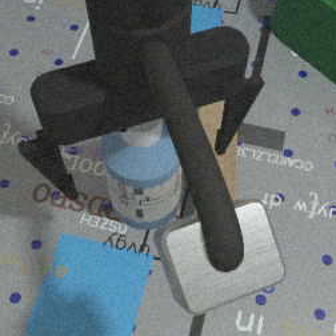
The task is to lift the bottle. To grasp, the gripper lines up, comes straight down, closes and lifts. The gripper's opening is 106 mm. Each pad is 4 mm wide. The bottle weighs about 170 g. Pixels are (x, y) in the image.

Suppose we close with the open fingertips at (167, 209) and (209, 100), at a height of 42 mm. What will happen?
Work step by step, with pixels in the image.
Way in: clear.
The fingers overlap it by 44 mm from their tips.
They only catch its edge, so the first finger pushes it aside.
Answer: A finger catches its edge, and pushes it aside.
